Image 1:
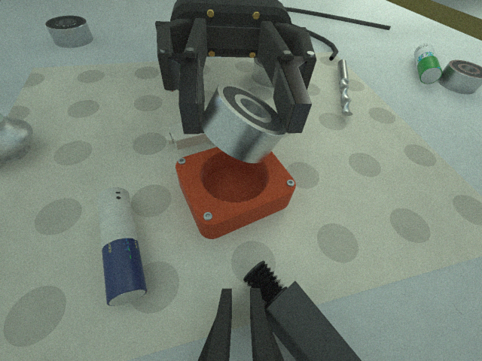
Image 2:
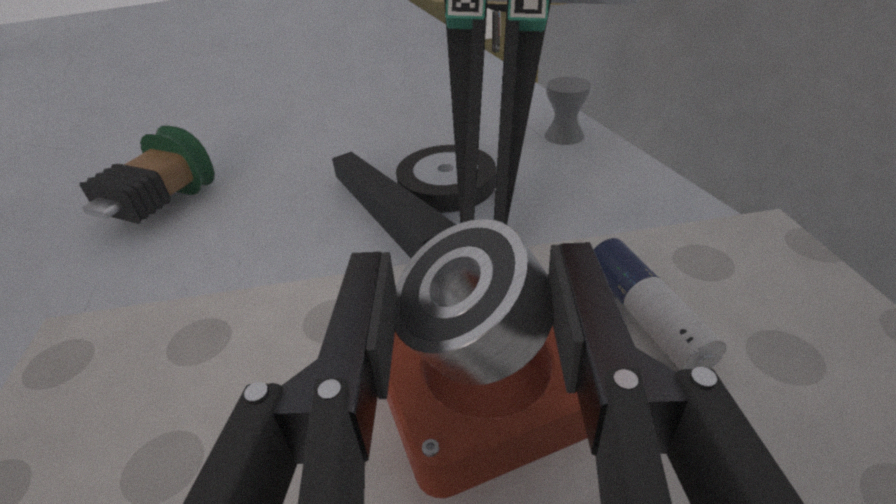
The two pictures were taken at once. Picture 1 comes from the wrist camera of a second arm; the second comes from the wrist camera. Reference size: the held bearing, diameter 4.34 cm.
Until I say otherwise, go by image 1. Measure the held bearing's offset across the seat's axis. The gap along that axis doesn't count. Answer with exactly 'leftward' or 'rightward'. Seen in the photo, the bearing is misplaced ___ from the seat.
leftward
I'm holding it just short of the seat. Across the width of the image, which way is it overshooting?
To the left.
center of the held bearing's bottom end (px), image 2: (488, 316)
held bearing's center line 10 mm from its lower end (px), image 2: (471, 299)
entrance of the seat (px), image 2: (486, 360)
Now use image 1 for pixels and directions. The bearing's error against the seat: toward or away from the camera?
Away
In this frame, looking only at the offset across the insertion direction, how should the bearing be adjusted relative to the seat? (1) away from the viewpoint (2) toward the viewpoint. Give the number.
2
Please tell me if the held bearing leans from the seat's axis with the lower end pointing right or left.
left
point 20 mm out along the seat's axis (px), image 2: (485, 319)
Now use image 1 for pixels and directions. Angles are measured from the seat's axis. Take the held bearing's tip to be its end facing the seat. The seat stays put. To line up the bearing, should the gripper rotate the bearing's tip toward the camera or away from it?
Rotate the tip 12° away from the camera.
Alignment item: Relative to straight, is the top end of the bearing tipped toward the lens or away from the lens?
The top end is tipped 12° away from the lens.
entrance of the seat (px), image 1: (234, 173)
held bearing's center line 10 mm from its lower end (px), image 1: (244, 122)
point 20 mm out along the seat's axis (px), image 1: (236, 151)
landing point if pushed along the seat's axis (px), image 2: (489, 373)
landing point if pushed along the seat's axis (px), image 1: (233, 166)
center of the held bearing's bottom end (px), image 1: (235, 136)
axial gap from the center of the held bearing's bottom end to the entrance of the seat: 27 mm
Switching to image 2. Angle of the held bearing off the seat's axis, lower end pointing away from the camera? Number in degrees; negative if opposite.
10
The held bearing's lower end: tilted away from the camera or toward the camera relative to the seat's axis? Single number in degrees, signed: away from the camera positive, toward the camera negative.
10
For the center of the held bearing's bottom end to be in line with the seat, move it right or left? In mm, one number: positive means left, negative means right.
1
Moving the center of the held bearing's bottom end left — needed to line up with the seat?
yes
